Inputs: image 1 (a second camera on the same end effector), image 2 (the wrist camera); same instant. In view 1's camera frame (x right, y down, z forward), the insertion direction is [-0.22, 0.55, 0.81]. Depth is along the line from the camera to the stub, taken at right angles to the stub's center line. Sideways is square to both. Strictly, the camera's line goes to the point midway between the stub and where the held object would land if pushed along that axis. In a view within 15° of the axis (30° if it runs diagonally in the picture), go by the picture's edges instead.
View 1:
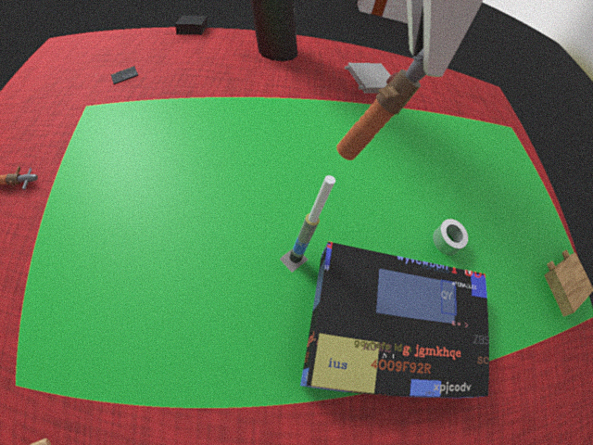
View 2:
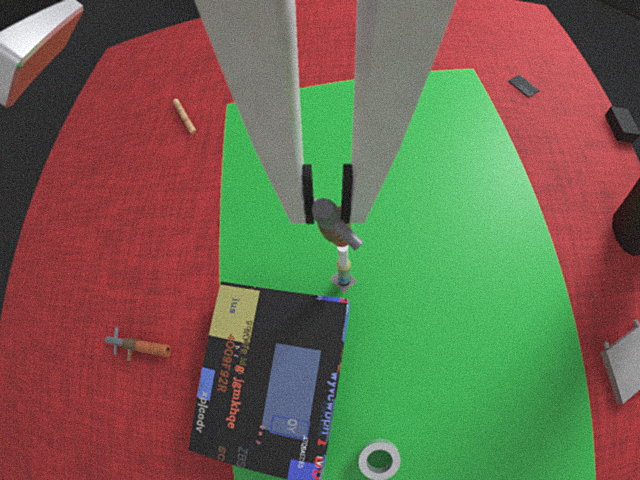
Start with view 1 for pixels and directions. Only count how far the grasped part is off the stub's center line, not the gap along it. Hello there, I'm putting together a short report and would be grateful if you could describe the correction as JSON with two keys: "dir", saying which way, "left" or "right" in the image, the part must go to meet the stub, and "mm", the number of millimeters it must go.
{"dir": "left", "mm": 1.4}
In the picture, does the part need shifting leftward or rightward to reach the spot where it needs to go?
It needs shifting leftward.
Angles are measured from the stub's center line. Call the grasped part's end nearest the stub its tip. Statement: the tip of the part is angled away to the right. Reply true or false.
false
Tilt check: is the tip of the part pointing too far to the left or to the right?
left
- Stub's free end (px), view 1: (330, 179)
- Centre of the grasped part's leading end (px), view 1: (345, 152)
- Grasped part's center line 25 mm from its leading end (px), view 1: (377, 116)
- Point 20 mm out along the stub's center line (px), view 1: (342, 152)
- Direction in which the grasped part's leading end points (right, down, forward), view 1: [-0.44, 0.46, 0.77]
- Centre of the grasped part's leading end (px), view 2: (341, 236)
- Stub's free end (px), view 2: (342, 246)
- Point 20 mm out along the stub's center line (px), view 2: (342, 233)
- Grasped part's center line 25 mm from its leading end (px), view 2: (337, 229)
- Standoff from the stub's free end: 20.5 mm
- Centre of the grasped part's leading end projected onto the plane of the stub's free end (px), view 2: (342, 249)
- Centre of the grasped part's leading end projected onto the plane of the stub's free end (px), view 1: (332, 180)
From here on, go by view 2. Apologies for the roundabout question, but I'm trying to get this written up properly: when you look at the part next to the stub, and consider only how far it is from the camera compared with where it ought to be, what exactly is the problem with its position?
It's too close to the camera
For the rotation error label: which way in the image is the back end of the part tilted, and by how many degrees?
Left, 4°
